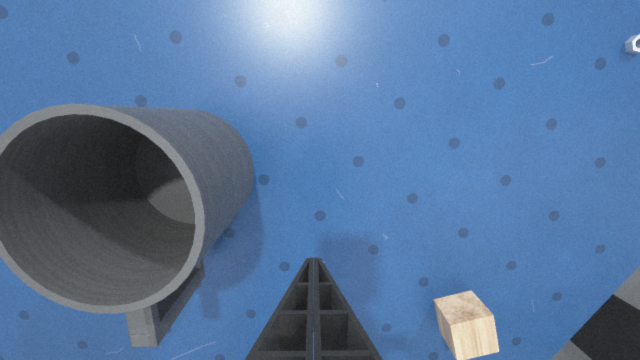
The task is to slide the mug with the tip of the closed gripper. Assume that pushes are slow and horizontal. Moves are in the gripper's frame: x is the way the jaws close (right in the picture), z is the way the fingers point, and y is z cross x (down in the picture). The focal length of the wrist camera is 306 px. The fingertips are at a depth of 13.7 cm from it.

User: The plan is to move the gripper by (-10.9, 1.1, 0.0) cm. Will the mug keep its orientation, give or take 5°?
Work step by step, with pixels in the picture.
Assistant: The push goes from (313, 272) to (71, 296).
In the picture, it goes mostly left.
The center of mass is at (166, 194). Projected to the push's height, it's at (123, 218).
The push's line passes below the center of mass.
Pushing left, below the center of mass, turns it clockwise.
Answer: No
